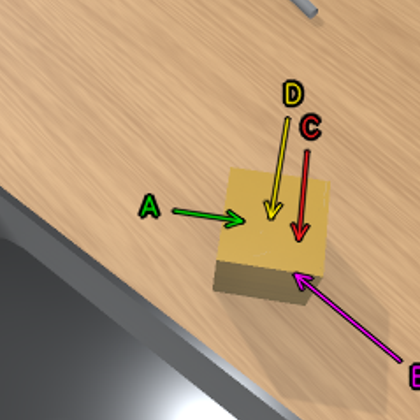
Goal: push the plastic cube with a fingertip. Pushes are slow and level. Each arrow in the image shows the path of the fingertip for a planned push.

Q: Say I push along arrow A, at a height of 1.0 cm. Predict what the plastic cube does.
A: It slides, and turns clockwise by about 30° (seen from above).
